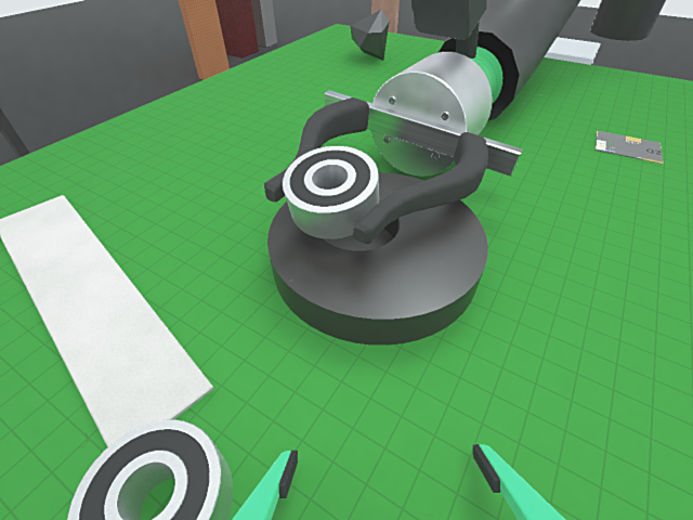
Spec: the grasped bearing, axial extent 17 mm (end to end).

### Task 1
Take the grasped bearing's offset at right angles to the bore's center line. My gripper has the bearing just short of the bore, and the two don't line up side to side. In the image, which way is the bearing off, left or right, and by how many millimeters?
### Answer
Left, 11.1 mm
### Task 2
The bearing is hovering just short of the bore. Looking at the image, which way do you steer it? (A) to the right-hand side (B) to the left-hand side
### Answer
A
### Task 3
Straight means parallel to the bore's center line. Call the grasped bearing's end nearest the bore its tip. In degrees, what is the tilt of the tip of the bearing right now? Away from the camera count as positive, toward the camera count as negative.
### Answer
+9°
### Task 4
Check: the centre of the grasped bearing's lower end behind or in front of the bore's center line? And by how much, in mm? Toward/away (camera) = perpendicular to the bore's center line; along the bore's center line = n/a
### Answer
6.4 mm in front
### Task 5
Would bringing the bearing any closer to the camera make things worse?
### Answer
Yes
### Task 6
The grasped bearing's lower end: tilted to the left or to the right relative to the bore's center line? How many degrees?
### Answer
5° right
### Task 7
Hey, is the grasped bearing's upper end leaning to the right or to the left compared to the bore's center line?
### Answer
Left
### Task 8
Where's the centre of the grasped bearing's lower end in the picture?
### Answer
[334, 204]
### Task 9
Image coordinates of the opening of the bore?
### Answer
[357, 221]
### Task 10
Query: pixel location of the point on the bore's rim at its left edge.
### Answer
[315, 221]
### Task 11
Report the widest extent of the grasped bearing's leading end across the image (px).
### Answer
89
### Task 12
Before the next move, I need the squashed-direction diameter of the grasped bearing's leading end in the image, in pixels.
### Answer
64
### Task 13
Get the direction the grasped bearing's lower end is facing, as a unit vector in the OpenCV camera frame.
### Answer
[0.10, 0.58, 0.81]
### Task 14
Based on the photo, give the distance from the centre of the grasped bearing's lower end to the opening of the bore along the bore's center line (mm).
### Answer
15.7
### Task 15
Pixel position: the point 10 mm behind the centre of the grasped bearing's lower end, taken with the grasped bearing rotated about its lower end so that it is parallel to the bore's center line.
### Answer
[334, 186]
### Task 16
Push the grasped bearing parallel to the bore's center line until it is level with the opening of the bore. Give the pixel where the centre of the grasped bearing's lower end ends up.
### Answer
[335, 229]
